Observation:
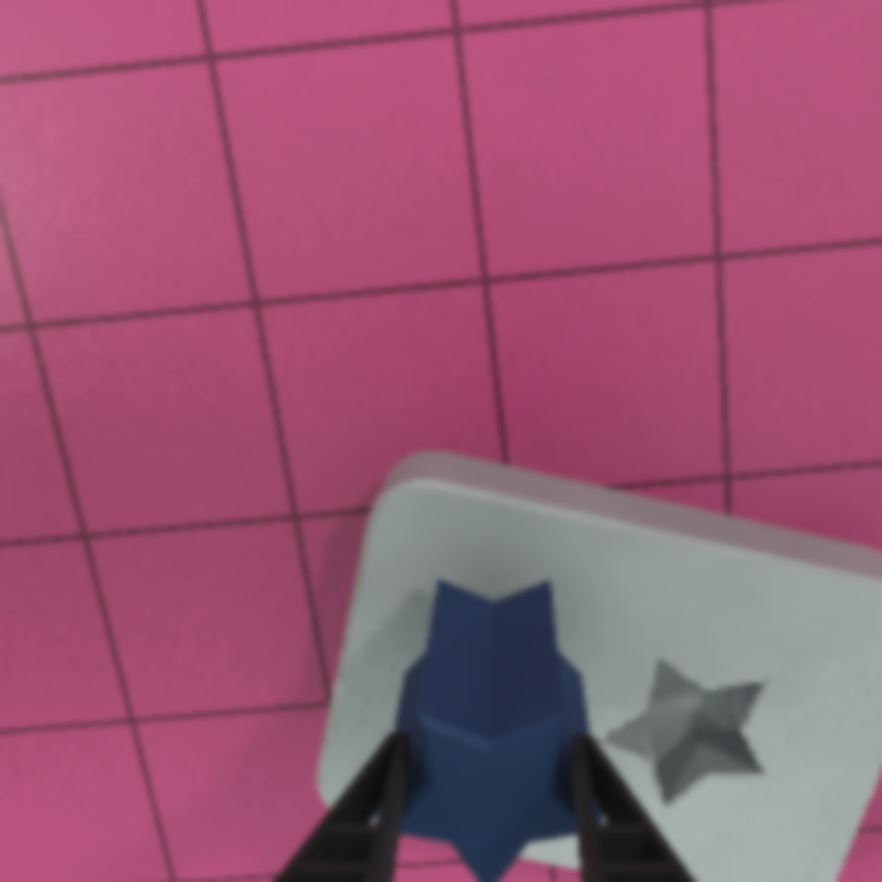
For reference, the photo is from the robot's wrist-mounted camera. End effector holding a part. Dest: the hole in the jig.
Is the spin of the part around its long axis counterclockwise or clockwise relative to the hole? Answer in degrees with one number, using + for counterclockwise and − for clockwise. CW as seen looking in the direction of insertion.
12
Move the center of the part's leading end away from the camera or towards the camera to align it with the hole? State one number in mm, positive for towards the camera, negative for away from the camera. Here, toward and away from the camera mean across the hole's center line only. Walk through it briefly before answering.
Leading end at (493, 644), hole at (690, 735)
Gap along the axis ≈ 5.7 mm
Pushed straight in, it lands at (494, 630)
Its miss has a component of 122.9 px towards the camera
Scale that way ≈ 4.3 px/mm
Offset = 122.9 / 4.3 = 28.6 mm
Answer: -28.6
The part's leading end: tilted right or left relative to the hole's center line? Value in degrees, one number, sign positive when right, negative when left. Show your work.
Leading end at (493, 644)
30 mm back along its center line: (491, 734)
If it were straight, that would be at (486, 736)
The difference has a component of 5.0 px right
At about 6.02 px/mm, that's 5.0 / 6.02 = 0.8 mm
Its tail end leans asin(0.8 / 30) = 2° that way, so its leading end points left
Answer: -2
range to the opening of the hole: 21.3 cm
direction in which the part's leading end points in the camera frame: [-0.02, -0.29, 0.96]
